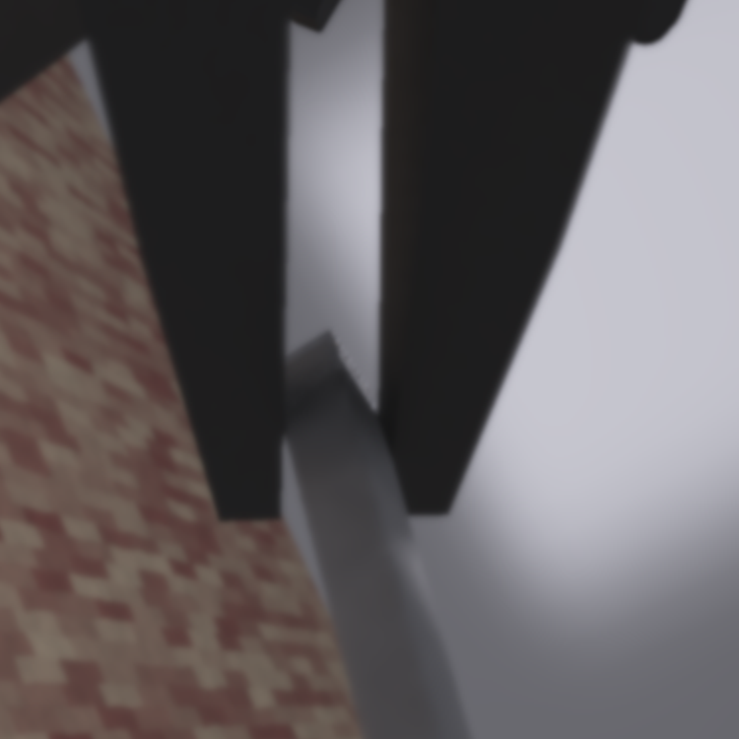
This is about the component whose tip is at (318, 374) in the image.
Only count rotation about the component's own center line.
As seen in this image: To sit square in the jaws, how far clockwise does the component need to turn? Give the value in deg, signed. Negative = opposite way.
31

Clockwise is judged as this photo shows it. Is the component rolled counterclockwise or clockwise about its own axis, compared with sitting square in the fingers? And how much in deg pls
Counterclockwise, 31 degrees

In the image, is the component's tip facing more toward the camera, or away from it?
Away
